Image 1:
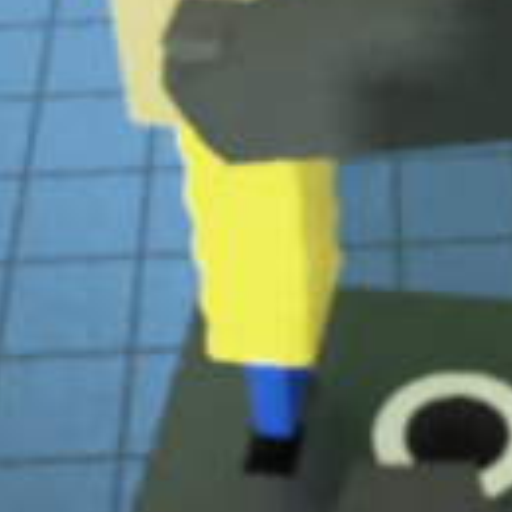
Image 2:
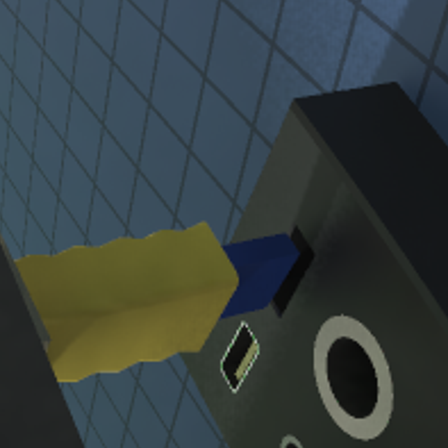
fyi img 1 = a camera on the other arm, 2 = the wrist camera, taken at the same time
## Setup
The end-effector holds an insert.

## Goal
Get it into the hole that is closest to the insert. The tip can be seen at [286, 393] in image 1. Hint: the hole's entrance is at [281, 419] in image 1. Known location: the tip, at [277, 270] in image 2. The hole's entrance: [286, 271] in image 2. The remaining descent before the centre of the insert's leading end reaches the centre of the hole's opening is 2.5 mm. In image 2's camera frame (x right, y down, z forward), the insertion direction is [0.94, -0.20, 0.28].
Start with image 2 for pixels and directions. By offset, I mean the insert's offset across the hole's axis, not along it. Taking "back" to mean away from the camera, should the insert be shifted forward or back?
back
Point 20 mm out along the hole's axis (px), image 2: [165, 302]
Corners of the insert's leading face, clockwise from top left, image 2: [287, 234], [299, 253], [267, 305], [256, 286]
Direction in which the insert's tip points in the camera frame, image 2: [0.93, -0.16, 0.33]
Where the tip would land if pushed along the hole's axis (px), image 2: [291, 267]
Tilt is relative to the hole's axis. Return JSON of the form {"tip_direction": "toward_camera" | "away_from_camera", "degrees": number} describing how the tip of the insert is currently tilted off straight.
{"tip_direction": "away_from_camera", "degrees": 3.2}
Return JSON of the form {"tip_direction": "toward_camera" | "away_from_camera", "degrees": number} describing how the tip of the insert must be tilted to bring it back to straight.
{"tip_direction": "toward_camera", "degrees": 3.2}
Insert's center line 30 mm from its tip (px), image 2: [88, 312]
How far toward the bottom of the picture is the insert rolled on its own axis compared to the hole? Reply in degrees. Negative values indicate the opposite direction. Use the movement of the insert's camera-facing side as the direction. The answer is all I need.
0.5
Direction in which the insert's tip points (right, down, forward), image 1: [0.01, 0.68, 0.73]
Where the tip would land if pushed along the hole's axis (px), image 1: [288, 409]
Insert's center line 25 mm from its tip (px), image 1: [266, 207]
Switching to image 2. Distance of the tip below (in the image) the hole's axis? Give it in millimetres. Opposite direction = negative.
0
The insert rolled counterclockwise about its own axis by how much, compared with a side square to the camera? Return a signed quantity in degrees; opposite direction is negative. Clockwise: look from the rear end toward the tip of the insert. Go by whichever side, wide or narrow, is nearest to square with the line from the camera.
31.2
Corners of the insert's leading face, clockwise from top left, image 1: [281, 353], [313, 356], [291, 436], [257, 432]
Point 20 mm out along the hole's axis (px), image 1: [262, 286]
